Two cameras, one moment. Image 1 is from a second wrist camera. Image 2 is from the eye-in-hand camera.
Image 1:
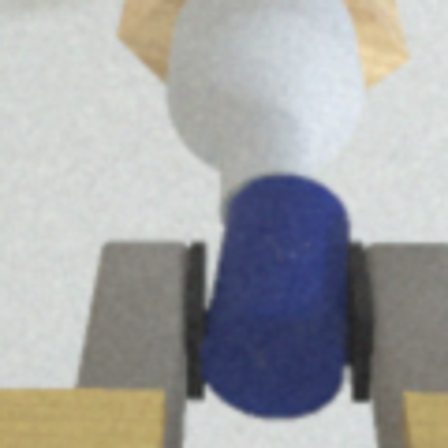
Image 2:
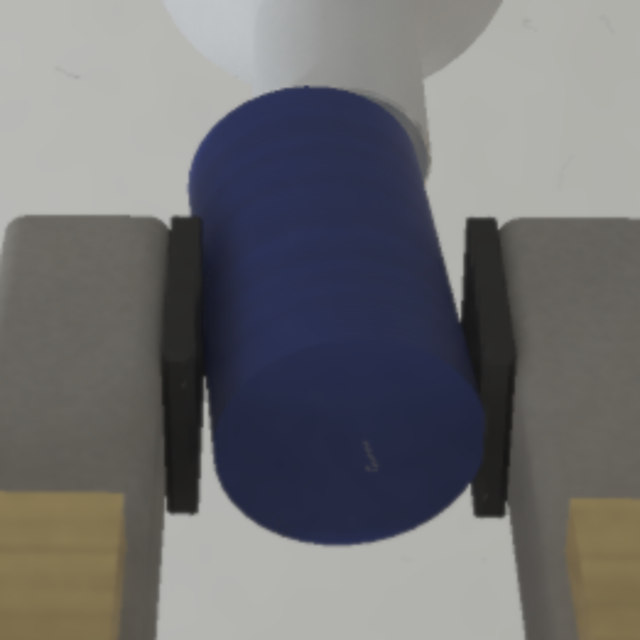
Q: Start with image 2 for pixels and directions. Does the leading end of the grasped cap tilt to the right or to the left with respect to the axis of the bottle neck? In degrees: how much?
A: Left, 5.5°
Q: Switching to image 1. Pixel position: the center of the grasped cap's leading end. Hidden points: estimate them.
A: (287, 224)
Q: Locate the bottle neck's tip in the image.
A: (266, 214)
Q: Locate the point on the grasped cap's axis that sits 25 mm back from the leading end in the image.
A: (273, 354)
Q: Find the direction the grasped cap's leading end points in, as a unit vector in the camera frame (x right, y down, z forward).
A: [0.14, -0.49, 0.86]
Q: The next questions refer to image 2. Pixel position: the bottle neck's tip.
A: (341, 163)
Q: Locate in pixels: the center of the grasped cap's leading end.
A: (303, 180)
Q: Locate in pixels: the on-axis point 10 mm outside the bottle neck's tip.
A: (344, 250)
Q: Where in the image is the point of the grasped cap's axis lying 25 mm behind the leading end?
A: (346, 423)
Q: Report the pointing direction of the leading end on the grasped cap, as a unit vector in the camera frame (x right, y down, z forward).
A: [-0.05, -0.49, 0.87]
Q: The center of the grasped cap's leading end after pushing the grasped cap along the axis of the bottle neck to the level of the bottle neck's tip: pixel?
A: (303, 163)
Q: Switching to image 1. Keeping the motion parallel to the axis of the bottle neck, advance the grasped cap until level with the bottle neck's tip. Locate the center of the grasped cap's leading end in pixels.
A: (287, 214)
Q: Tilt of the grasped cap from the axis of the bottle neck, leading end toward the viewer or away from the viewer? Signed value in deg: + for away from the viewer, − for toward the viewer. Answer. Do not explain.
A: 0.0
